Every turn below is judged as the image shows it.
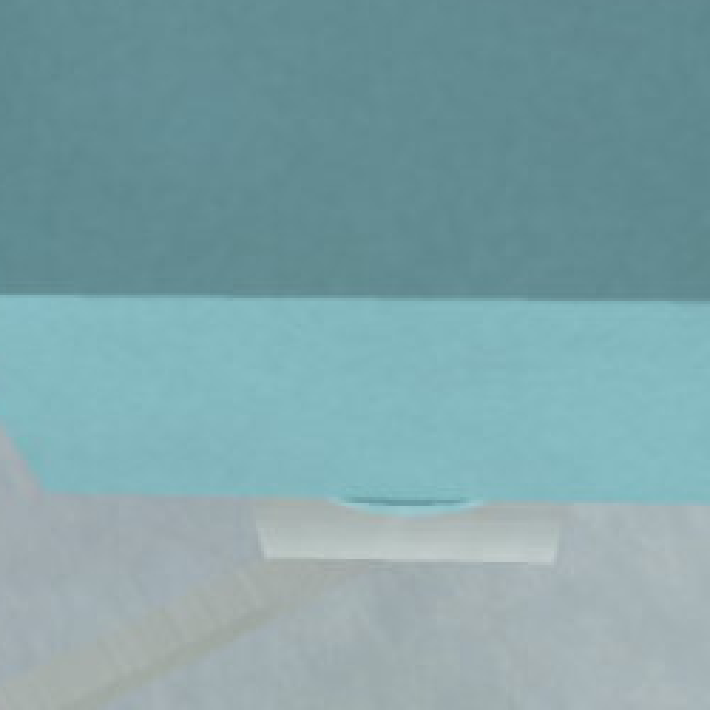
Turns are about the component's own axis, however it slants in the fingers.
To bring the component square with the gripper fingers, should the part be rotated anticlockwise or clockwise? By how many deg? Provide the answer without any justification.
2° anticlockwise
